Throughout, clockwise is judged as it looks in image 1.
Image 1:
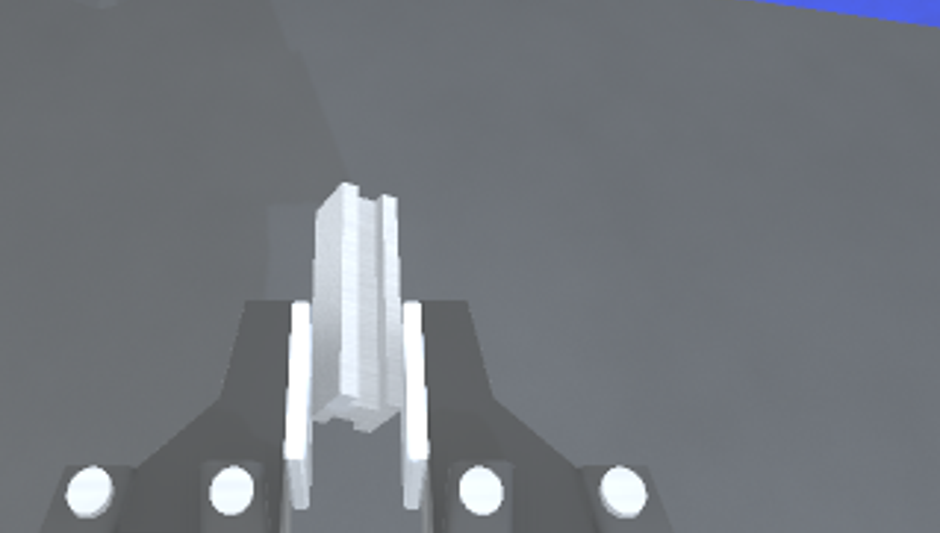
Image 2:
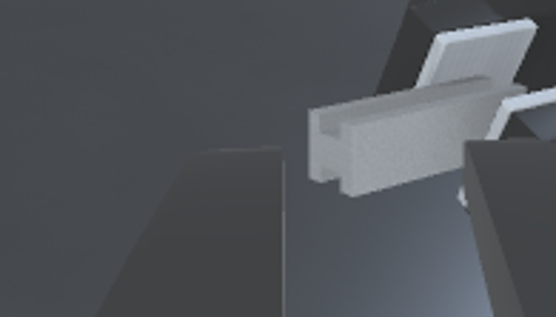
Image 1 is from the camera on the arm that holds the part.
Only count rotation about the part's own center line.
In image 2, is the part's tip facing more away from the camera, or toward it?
toward
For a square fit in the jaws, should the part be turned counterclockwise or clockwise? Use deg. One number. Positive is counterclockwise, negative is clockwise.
28
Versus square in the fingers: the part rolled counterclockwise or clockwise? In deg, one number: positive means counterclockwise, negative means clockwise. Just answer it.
-28
